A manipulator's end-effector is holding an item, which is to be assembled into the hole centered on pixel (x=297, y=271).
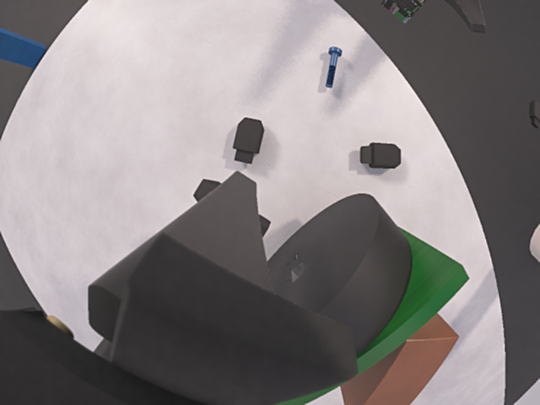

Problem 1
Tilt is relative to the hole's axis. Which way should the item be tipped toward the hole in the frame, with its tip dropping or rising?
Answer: dropping
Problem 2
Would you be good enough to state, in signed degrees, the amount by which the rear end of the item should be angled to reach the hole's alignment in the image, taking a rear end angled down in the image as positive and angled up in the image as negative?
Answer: -13°
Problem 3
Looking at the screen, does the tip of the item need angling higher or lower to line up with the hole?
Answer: Lower
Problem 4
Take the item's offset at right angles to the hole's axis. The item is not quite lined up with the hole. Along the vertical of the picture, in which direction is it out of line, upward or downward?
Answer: Upward
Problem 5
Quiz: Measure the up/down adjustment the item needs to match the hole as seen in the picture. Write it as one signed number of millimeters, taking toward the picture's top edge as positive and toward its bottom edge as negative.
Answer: -4 mm
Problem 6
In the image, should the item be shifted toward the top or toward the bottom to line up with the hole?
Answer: Toward the bottom
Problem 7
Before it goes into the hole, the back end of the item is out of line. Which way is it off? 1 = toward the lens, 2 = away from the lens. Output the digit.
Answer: 1
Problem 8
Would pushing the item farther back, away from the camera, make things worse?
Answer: No
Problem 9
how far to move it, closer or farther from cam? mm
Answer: farther, 11 mm
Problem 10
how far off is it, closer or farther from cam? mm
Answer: closer, 11 mm
